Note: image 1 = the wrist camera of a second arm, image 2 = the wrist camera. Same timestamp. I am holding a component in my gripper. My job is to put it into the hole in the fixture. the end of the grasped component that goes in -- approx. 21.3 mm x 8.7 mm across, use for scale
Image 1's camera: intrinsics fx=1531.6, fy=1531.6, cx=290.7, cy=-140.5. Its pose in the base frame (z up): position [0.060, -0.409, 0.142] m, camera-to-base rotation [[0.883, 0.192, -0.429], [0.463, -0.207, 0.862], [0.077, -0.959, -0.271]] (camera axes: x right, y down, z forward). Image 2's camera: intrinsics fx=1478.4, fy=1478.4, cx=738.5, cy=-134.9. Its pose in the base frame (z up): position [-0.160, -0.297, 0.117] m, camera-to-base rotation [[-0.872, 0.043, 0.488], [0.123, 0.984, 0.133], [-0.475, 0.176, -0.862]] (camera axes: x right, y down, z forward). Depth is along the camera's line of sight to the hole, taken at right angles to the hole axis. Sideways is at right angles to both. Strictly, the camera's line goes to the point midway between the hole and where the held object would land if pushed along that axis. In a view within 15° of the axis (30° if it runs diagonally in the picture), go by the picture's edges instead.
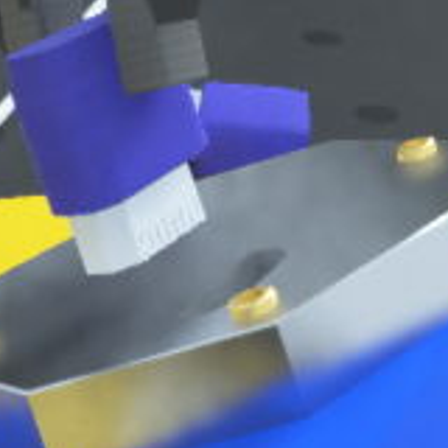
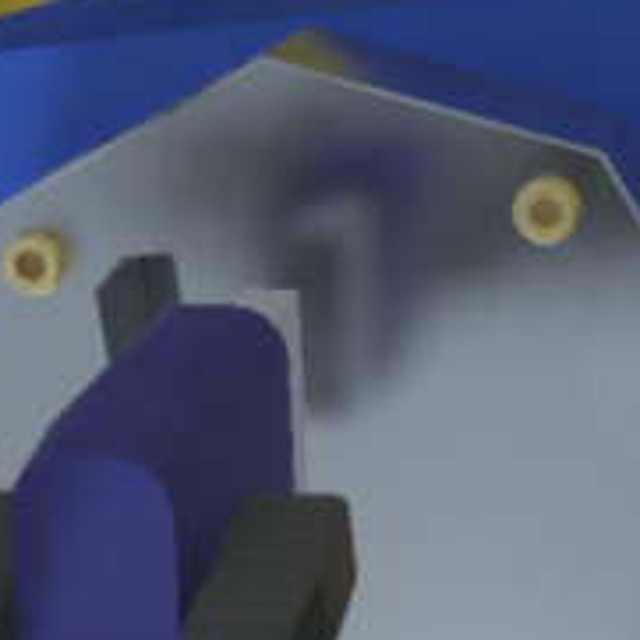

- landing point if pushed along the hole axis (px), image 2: [284, 357]
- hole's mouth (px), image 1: [240, 279]
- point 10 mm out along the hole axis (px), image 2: [104, 403]
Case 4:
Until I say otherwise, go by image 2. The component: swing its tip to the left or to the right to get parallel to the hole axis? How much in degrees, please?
0°
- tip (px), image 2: [260, 390]
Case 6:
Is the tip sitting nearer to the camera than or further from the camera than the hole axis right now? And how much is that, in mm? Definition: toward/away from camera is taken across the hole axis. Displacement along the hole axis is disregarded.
9.2 mm nearer
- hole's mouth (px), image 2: [149, 355]
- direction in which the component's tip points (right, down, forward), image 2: [0.04, -0.14, 0.99]
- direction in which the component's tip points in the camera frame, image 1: [0.32, 0.95, 0.06]
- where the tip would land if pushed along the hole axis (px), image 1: [169, 284]
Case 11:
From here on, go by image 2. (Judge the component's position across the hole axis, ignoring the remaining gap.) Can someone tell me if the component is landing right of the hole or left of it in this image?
It's landing right of it.
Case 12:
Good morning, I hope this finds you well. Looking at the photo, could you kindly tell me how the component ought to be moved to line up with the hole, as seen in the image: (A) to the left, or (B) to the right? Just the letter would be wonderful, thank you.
A
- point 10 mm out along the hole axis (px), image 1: [218, 215]
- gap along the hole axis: 6.8 mm
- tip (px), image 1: [155, 242]
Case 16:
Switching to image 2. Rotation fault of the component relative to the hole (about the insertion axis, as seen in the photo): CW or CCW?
CW
